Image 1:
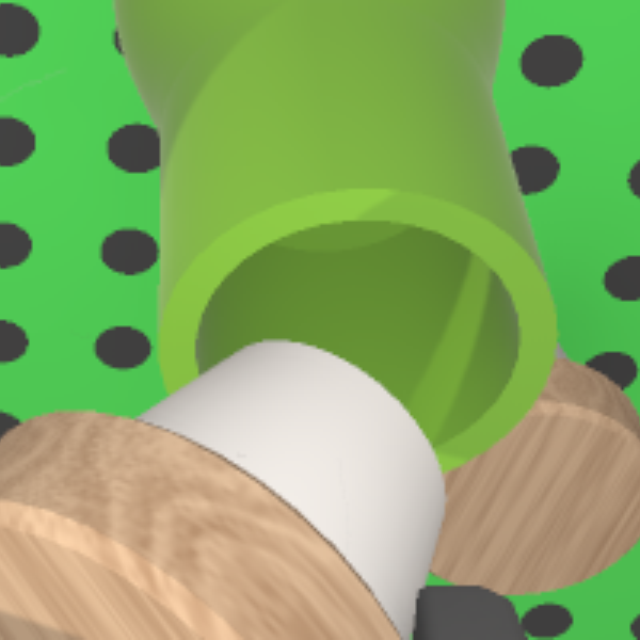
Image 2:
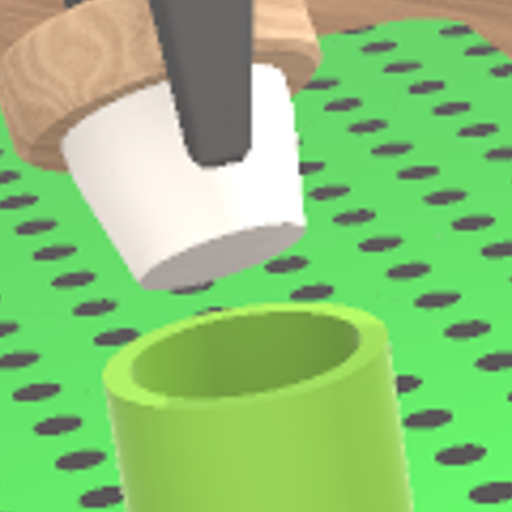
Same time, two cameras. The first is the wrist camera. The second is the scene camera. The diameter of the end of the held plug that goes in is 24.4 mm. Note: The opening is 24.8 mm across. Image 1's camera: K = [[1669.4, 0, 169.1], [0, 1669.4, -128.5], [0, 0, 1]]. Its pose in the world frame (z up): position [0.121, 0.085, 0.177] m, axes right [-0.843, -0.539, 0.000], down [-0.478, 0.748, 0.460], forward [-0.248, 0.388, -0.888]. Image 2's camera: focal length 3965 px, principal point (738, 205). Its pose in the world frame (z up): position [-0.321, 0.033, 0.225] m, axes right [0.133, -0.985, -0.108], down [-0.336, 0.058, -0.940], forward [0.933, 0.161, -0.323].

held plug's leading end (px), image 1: (326, 449)
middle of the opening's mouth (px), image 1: (357, 348)
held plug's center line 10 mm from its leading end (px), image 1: (254, 548)
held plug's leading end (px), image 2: (222, 256)
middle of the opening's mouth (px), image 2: (245, 353)
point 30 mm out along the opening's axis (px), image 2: (203, 86)
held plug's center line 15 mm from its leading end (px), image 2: (178, 127)
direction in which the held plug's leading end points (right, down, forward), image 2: [0.34, 0.92, -0.20]
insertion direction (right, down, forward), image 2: [0.11, 0.94, 0.32]
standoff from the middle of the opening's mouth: 10.1 mm
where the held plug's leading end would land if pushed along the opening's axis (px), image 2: (236, 345)
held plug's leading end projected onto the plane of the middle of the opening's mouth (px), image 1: (315, 347)
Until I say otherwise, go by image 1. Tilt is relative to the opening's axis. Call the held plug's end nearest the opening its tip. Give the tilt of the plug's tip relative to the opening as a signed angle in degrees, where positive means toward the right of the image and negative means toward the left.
+33°
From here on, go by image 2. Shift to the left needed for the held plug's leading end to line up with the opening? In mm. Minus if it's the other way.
-0.8
